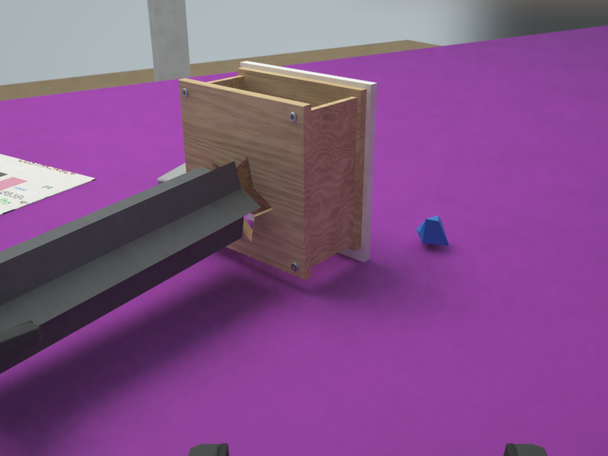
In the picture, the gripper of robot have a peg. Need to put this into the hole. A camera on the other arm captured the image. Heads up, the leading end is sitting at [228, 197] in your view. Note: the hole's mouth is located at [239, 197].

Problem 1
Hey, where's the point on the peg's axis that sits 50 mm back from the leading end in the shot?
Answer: [144, 238]
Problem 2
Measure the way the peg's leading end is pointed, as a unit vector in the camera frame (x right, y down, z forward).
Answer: [0.60, -0.37, 0.71]
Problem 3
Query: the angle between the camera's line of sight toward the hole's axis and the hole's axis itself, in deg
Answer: 50.9°
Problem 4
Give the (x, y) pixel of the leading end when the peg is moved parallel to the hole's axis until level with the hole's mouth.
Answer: [239, 192]
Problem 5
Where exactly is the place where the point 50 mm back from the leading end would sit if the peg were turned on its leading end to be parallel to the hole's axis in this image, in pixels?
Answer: [139, 230]
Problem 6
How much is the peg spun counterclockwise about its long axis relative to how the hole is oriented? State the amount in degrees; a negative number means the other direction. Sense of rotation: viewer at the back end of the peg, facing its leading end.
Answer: +0.4
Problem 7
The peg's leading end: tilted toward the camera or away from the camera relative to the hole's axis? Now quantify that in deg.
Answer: away, 0.6°
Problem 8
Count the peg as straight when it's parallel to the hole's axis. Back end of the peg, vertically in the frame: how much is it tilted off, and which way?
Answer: 4.2°, down
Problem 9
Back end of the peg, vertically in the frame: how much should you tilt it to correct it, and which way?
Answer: 4.2°, up
